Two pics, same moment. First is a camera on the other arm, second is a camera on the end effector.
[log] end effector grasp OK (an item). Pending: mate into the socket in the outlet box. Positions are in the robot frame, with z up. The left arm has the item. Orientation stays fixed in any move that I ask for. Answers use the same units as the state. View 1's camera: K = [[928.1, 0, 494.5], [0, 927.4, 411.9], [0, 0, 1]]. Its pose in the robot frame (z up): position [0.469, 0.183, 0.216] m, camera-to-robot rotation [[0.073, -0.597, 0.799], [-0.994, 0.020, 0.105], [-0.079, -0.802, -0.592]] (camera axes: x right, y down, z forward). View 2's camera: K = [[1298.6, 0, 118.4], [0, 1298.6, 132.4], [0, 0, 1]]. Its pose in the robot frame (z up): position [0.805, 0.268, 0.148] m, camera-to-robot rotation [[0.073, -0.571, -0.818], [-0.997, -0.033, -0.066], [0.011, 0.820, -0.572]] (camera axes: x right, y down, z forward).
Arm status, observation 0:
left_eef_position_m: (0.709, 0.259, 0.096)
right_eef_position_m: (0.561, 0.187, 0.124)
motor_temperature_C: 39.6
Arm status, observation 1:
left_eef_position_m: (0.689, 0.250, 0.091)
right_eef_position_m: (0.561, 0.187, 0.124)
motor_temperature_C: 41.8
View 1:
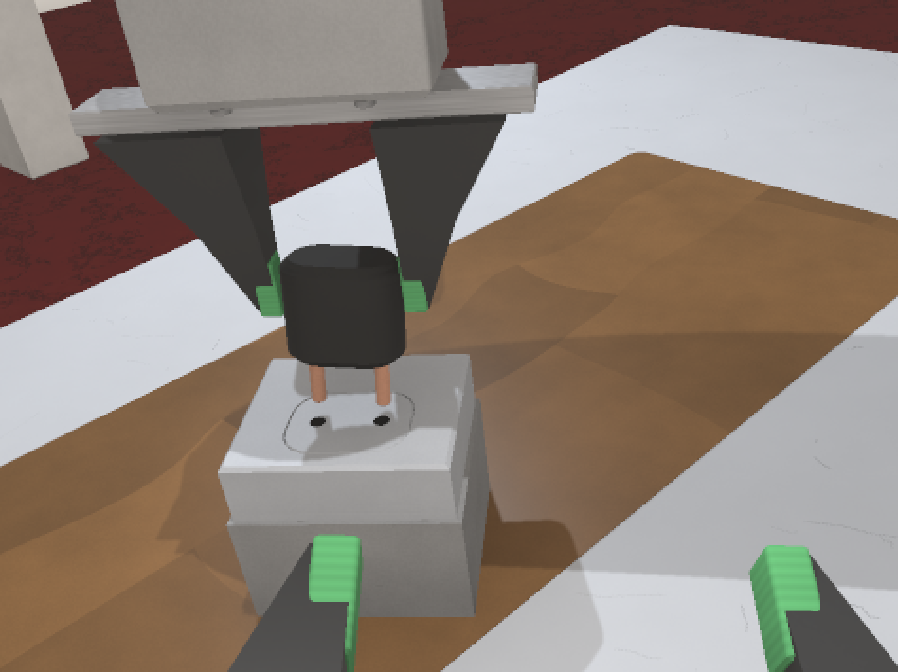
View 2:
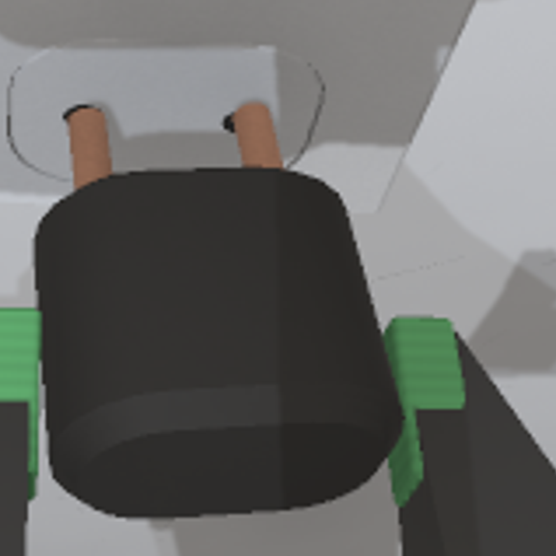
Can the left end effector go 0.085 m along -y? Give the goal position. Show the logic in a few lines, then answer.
Now at (0.689, 0.250, 0.091)
Move by (0.000, -0.085, 0.000)
x: 0.689 + 0.000 = 0.689
y: 0.250 - 0.085 = 0.165
z: 0.091 + 0.000 = 0.091
Final answer: (0.689, 0.165, 0.091)
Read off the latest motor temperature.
41.8 C
